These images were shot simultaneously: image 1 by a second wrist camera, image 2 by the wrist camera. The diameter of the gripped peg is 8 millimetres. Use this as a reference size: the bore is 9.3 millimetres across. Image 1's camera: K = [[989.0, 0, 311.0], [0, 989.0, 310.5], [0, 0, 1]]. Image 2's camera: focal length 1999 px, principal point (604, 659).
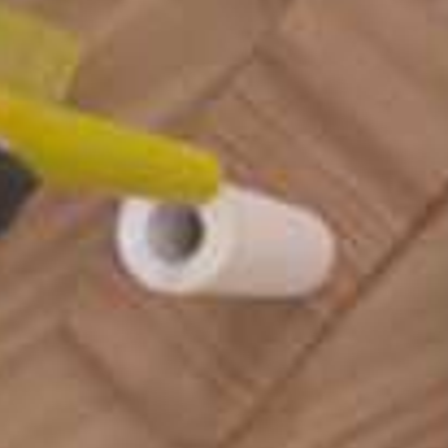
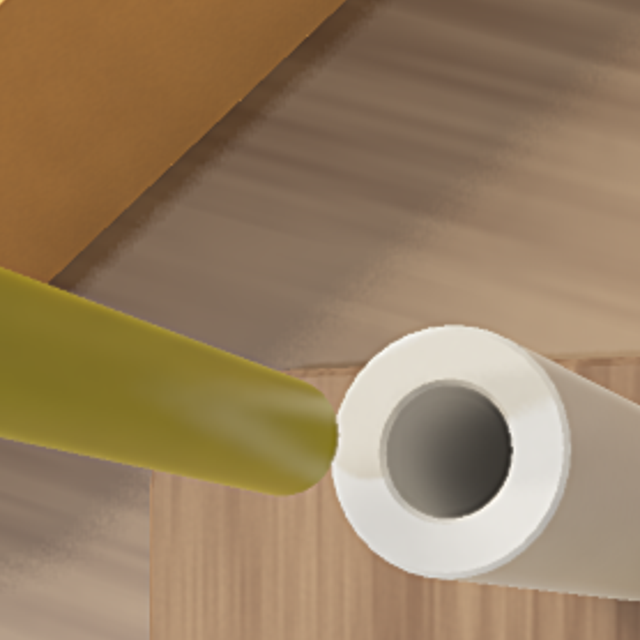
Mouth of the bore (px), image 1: (172, 231)
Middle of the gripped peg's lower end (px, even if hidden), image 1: (198, 178)
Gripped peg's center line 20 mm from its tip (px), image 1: (127, 163)
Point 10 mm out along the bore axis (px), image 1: (142, 225)
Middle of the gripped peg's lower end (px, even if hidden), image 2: (286, 437)
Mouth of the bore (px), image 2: (447, 451)
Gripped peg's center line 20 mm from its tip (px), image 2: (158, 400)
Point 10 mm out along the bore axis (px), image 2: (395, 436)
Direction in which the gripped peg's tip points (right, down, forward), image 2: [0.22, 0.00, 0.98]
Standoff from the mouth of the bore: 6.3 mm
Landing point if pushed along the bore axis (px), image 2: (323, 447)
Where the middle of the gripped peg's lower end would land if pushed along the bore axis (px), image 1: (215, 183)
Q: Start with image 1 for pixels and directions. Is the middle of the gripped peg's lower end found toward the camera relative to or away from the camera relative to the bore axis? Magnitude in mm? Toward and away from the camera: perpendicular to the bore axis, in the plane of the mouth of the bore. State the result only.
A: 4.7 mm toward
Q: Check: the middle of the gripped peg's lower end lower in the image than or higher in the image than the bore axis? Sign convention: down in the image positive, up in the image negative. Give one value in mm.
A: -7.9
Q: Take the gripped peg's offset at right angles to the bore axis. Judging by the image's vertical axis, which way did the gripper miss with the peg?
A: Up
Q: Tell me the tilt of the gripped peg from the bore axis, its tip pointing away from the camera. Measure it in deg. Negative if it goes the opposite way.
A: -1
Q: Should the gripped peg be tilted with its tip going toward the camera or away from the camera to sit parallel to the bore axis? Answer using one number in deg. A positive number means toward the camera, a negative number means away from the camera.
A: -1
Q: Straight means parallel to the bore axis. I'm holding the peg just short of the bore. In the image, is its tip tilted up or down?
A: Up
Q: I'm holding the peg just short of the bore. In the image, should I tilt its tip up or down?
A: Down
